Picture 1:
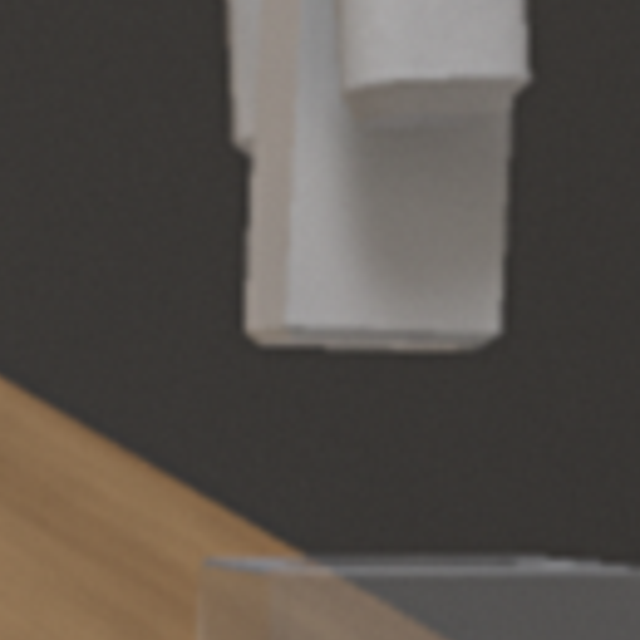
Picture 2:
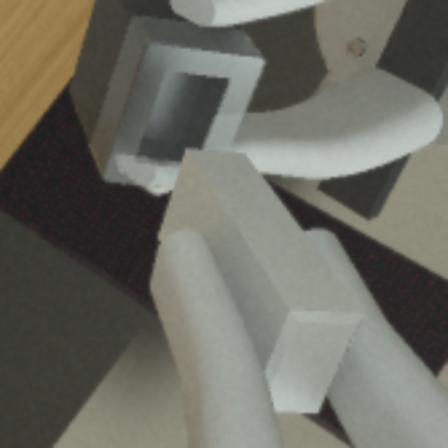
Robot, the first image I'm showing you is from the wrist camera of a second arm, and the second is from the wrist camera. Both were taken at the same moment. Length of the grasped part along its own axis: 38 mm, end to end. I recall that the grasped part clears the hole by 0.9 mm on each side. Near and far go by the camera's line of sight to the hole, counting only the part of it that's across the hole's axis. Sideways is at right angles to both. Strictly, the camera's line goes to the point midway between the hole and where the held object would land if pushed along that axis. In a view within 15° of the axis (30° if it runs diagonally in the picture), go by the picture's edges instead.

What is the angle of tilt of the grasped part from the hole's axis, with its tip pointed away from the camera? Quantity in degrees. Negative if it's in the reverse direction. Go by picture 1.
1
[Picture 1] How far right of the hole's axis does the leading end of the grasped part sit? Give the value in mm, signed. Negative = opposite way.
-3.1
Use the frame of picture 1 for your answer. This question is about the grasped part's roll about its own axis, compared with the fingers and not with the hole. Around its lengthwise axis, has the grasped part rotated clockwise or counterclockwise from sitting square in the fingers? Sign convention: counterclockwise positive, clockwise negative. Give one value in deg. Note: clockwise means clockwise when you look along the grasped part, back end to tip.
-6
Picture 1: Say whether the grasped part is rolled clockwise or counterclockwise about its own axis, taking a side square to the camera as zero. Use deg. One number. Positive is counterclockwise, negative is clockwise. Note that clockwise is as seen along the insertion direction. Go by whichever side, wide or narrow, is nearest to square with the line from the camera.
22
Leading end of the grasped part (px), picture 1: (367, 344)
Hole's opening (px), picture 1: (410, 563)
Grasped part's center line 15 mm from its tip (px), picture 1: (377, 146)
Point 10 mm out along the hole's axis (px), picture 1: (410, 431)
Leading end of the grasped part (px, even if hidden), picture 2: (198, 192)
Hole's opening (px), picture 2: (181, 121)
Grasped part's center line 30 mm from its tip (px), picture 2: (279, 323)
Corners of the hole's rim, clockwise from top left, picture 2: (166, 70), (231, 79), (195, 170), (133, 162)
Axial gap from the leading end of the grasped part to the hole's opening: 16.6 mm
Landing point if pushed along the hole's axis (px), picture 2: (168, 135)
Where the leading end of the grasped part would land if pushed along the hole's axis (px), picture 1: (367, 562)
